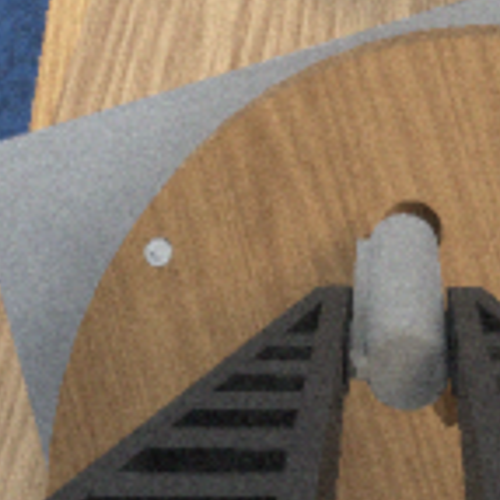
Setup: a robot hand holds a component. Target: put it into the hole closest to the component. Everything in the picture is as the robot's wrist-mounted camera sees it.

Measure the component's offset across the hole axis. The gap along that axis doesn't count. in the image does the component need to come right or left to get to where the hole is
right
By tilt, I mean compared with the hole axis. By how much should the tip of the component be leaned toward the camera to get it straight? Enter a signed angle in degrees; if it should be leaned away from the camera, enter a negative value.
-6°
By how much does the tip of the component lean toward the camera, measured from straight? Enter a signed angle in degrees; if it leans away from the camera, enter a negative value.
6°
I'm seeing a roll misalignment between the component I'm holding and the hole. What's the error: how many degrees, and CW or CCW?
17° CW
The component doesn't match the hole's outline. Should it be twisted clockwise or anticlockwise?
anticlockwise
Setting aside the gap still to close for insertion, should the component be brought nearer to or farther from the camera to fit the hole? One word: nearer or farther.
farther
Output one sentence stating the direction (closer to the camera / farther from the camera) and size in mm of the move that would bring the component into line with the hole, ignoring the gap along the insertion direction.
Move it 10.1 mm farther from the camera.
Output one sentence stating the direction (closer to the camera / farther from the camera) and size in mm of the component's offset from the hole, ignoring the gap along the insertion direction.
The component is 10.1 mm closer to the camera.
